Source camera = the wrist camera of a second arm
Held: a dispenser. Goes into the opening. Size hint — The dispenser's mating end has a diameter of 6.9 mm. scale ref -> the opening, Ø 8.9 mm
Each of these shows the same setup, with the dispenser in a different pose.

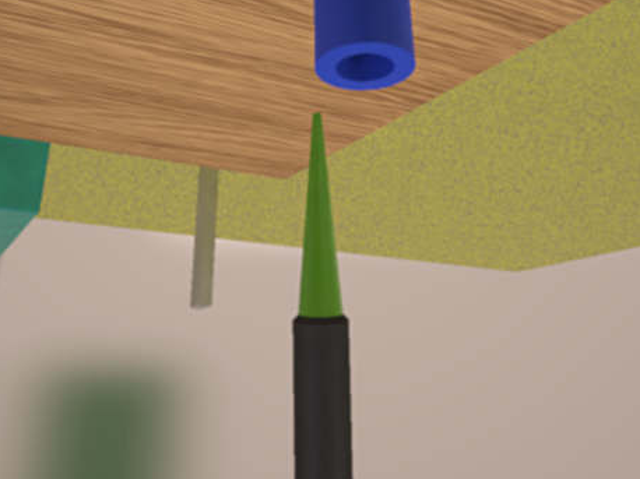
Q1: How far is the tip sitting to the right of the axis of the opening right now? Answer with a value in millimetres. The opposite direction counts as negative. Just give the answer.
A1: -7.6
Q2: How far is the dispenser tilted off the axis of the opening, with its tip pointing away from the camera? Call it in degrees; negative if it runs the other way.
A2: -18.7
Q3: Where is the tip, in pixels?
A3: (317, 113)

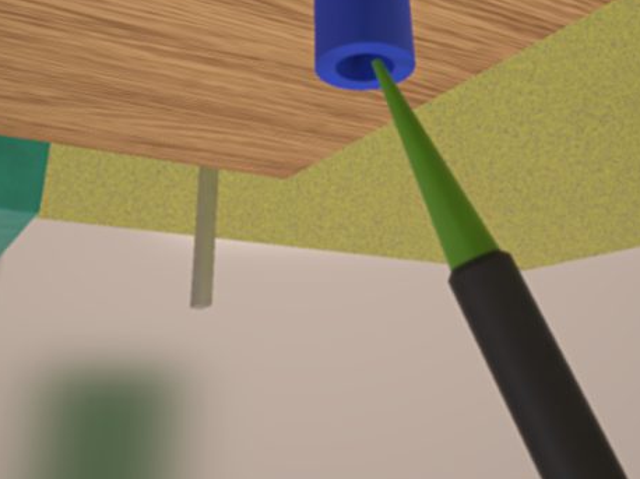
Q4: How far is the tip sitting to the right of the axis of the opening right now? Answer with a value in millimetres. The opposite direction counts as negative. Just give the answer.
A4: 1.7
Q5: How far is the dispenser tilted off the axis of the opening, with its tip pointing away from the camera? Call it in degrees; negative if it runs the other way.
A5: -4.1
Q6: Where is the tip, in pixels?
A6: (376, 61)

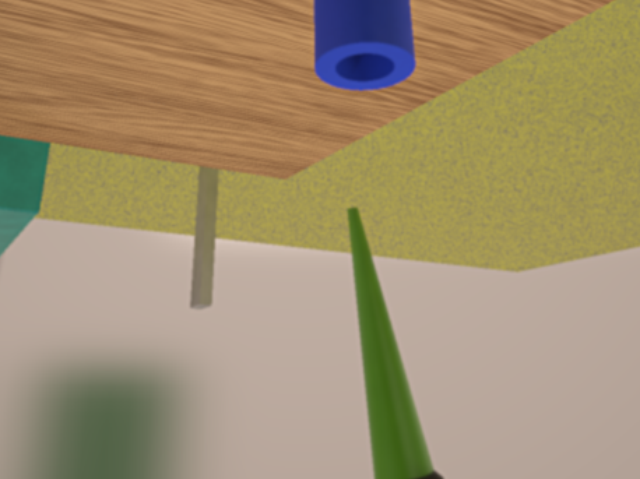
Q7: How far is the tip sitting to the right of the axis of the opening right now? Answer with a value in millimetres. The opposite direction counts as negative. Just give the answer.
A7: -2.6
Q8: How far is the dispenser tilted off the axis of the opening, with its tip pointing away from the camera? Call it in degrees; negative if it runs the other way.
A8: -9.4
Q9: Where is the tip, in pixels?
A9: (352, 208)

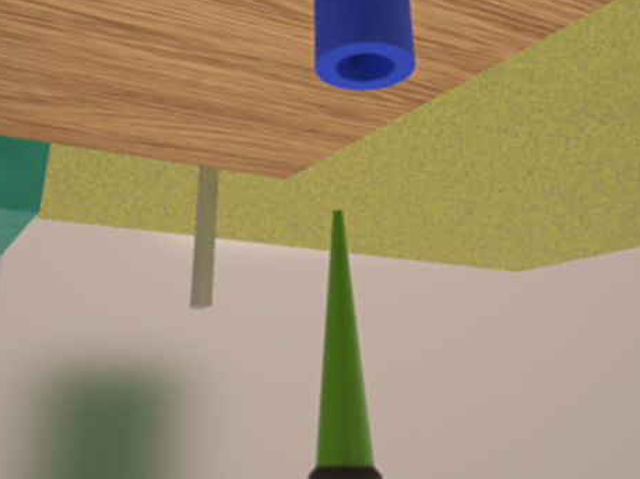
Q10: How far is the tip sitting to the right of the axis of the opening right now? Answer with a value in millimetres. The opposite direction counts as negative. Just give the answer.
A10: -4.7
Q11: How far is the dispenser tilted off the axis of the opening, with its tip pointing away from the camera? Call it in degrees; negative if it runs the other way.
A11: 0.0
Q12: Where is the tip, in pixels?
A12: (337, 211)

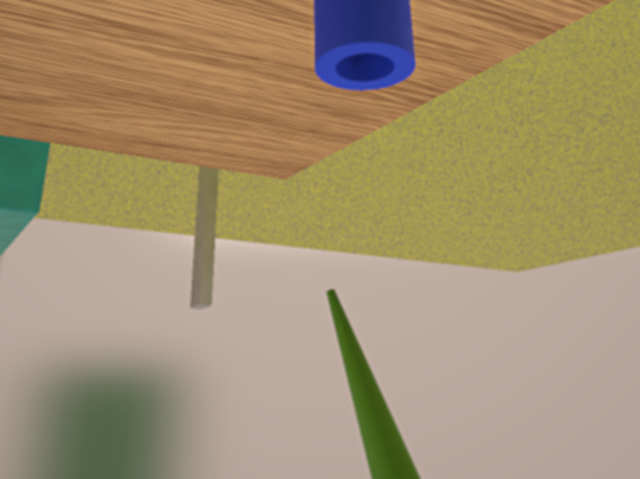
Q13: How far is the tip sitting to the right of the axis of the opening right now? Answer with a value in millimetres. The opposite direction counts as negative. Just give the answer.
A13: -6.3
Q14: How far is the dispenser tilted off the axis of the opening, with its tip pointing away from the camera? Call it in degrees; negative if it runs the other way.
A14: 8.6
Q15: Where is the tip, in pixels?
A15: (330, 291)

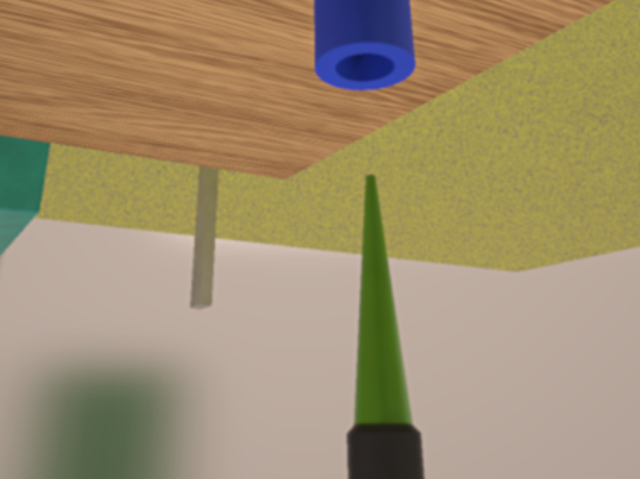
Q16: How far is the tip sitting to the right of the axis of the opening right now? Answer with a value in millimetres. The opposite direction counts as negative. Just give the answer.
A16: 0.0
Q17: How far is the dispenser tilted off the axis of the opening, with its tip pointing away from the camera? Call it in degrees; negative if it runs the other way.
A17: 0.0
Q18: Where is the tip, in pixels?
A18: (370, 176)

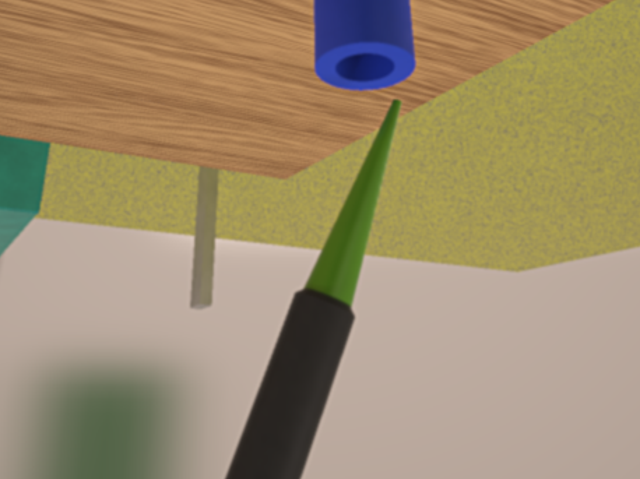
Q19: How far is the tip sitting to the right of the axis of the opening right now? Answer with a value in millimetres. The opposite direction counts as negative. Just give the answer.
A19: 4.5
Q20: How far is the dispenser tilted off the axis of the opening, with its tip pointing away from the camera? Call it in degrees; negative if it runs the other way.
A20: -1.1
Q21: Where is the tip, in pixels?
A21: (397, 101)
